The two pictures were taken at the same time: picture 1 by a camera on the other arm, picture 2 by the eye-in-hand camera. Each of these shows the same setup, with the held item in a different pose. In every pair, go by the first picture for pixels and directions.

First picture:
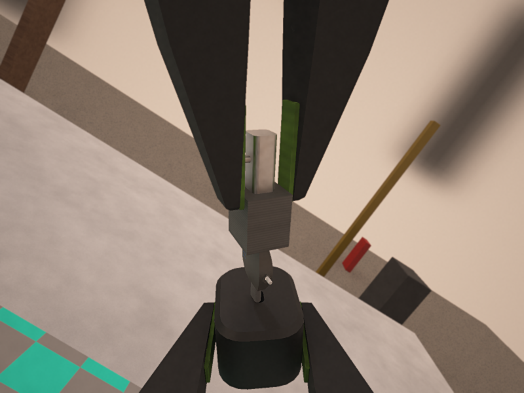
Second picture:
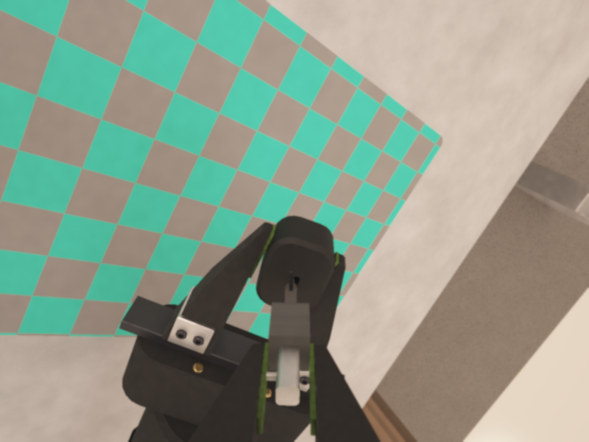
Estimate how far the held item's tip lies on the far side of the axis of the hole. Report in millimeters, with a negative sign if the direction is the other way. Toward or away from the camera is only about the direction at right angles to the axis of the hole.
-0.7
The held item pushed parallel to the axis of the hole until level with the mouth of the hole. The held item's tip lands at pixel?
(255, 297)

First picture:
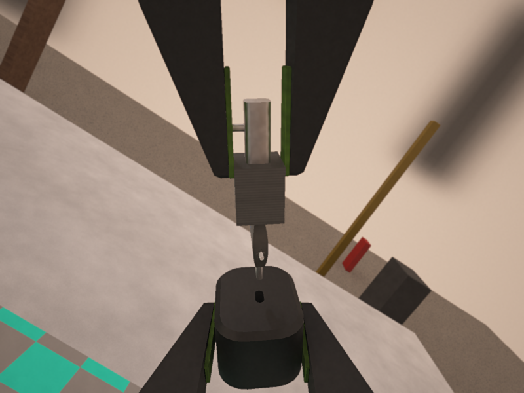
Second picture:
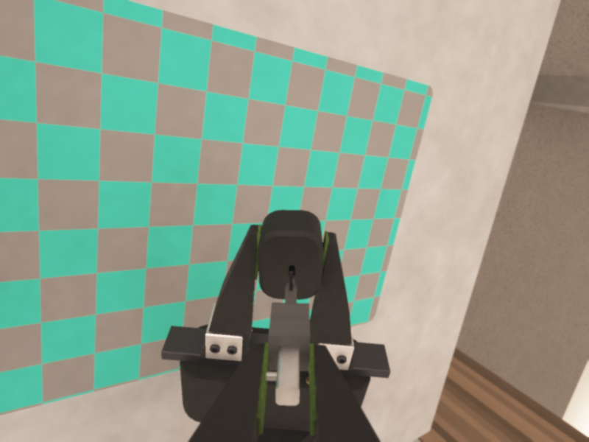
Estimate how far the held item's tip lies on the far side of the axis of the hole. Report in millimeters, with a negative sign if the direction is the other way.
0.0
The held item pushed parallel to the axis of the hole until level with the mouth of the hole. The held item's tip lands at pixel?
(259, 296)

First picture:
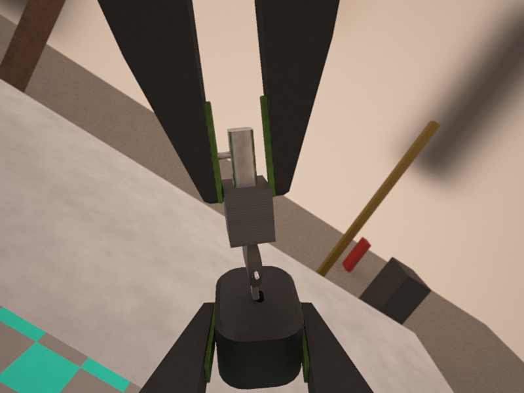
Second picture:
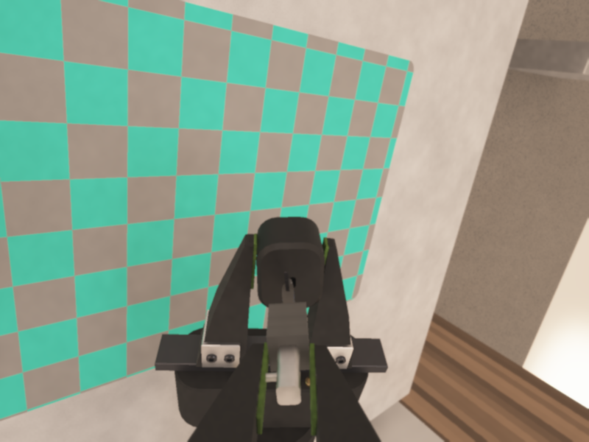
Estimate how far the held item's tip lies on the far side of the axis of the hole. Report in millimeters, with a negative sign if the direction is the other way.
-0.1
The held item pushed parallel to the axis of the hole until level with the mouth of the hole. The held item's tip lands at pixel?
(255, 296)

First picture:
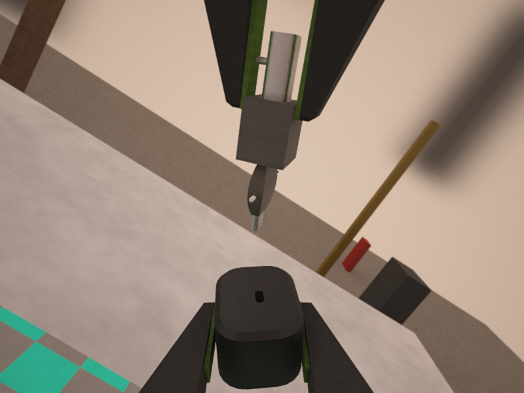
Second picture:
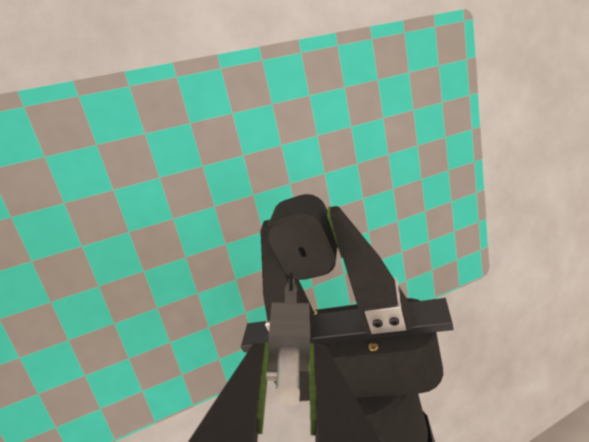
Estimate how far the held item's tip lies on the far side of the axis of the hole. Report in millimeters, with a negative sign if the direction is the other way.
+1.8
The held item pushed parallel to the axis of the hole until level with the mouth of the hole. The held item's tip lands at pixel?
(257, 292)

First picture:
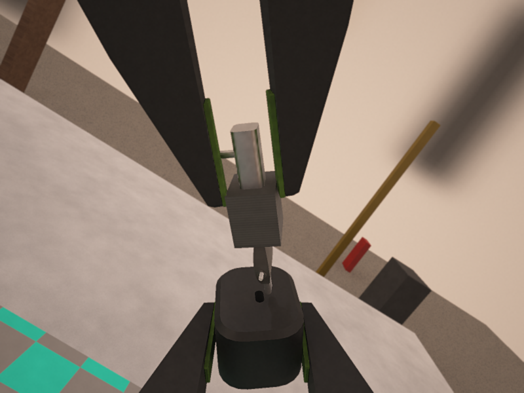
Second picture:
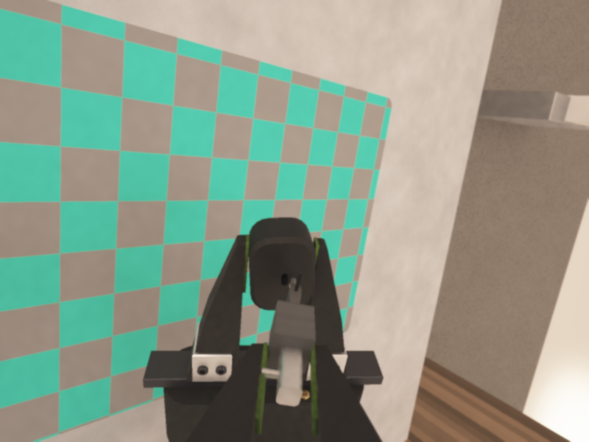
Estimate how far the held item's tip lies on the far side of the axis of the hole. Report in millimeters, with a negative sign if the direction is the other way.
+0.3
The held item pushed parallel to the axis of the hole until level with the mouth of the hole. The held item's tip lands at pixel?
(268, 295)

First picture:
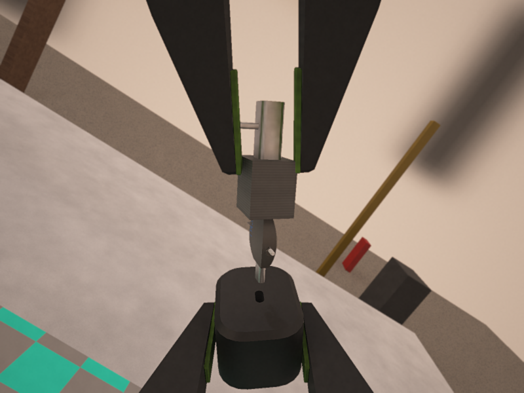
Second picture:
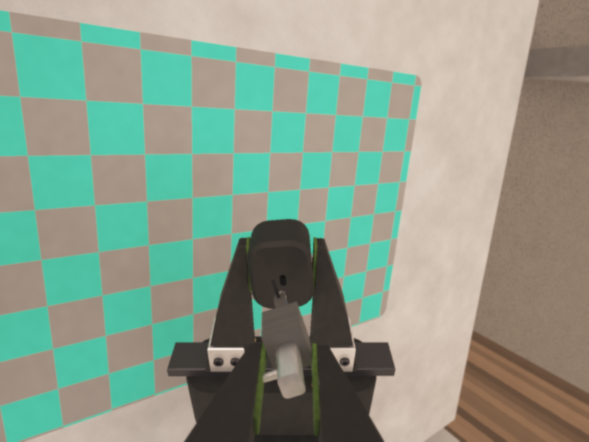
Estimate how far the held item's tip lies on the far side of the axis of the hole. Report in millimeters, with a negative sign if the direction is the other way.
-1.7
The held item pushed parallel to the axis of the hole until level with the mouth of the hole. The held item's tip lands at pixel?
(260, 300)
